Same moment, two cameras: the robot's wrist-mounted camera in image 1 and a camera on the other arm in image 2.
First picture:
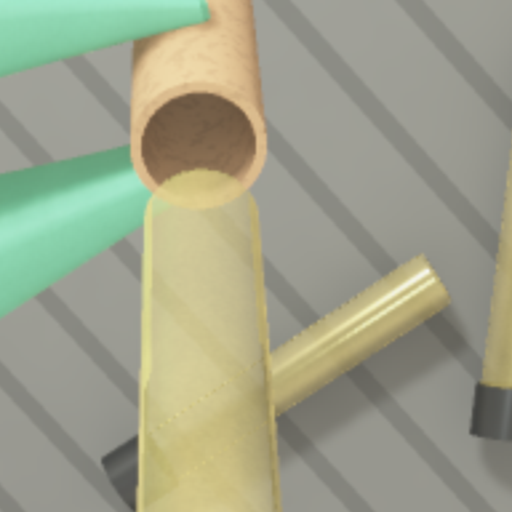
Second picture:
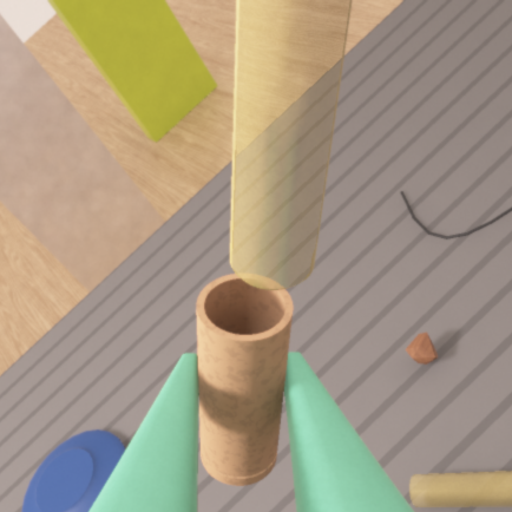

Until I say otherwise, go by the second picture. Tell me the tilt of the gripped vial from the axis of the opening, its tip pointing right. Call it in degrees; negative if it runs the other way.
0

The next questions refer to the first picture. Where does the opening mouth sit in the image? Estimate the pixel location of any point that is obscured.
(198, 147)

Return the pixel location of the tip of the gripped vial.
(201, 218)

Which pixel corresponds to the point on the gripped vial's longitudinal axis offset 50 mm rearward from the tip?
(207, 436)

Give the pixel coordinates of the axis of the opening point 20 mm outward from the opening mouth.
(201, 217)

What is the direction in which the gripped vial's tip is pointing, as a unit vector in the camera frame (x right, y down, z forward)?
[0.02, -0.68, 0.73]

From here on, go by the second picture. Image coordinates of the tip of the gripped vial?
(271, 263)

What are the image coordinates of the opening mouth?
(244, 305)

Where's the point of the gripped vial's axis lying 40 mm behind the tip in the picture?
(289, 56)

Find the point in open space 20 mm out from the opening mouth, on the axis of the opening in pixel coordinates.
(247, 225)

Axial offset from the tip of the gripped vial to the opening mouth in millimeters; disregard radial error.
11.6 mm

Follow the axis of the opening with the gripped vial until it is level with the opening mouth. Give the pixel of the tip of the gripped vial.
(268, 308)

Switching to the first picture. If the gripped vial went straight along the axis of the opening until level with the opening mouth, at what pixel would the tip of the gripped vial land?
(199, 178)
